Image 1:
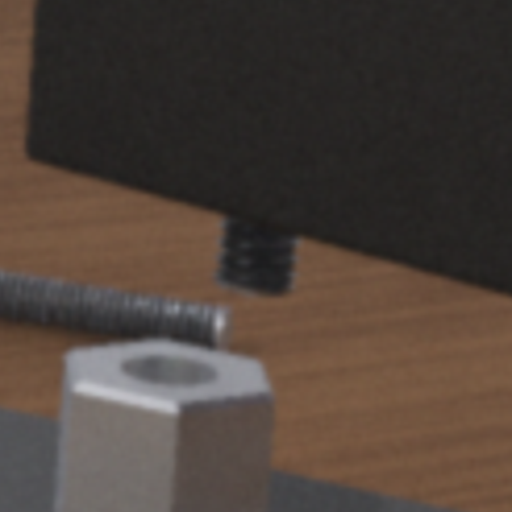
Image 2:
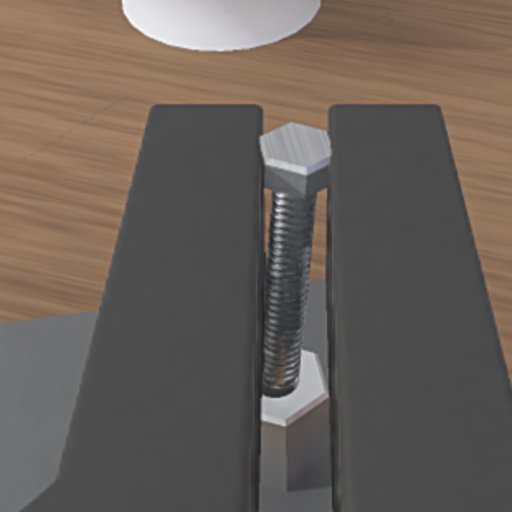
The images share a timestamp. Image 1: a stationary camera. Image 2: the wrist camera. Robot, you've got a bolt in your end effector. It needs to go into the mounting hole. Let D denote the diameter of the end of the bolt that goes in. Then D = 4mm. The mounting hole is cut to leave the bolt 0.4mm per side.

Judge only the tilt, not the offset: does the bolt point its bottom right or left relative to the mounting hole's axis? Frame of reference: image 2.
left

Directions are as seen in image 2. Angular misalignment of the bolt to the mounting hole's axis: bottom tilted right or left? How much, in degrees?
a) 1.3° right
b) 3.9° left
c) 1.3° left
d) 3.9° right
b

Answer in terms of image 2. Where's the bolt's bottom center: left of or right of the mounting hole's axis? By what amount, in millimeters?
right, 0.3 mm

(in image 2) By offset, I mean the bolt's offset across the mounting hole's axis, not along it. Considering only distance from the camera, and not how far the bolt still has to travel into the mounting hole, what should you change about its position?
Move it farther from the camera

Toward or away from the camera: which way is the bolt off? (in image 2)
Toward the camera
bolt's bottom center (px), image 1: (253, 287)
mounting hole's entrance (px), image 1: (169, 370)
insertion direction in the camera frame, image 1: [-0.05, 0.98, 0.17]
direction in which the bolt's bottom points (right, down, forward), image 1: [-0.10, 0.99, 0.12]
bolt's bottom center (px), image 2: (278, 374)
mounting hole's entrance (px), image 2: (275, 379)
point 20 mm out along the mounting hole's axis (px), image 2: (273, 221)
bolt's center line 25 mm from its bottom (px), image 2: (297, 162)
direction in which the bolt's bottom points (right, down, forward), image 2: [-0.07, 0.87, 0.48]
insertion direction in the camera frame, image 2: [0.00, 0.88, 0.48]
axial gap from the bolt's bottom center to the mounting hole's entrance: 5.1 mm
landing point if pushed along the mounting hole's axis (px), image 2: (278, 412)
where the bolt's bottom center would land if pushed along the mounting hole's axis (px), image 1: (245, 390)

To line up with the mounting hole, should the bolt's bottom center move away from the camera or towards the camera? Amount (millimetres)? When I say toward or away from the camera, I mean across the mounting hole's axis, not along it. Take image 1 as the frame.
away, 2.1 mm

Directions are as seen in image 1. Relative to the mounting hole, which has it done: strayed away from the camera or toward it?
toward

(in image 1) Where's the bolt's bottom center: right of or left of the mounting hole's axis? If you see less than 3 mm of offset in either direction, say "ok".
right

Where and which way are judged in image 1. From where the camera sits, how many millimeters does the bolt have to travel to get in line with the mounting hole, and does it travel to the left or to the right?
3.7 mm, to the left
